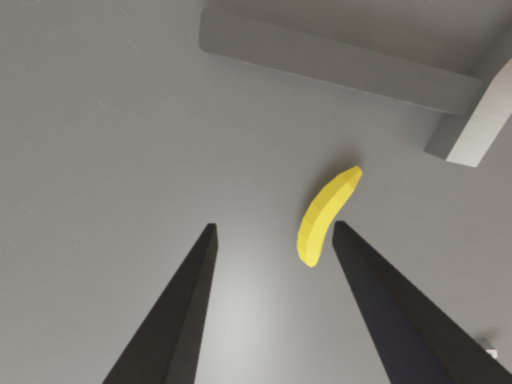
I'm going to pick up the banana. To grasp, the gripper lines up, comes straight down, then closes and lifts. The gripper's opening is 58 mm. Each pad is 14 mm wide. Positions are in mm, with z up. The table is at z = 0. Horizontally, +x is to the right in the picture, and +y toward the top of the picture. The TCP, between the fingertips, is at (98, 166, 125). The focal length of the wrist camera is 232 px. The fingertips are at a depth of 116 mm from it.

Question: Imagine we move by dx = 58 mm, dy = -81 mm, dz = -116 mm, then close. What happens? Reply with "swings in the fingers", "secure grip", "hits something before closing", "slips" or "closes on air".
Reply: secure grip

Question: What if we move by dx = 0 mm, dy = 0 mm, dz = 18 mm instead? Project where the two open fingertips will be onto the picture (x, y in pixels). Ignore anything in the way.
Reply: (211, 258) and (346, 255)

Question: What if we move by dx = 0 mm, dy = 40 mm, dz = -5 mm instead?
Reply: (212, 154) and (342, 152)
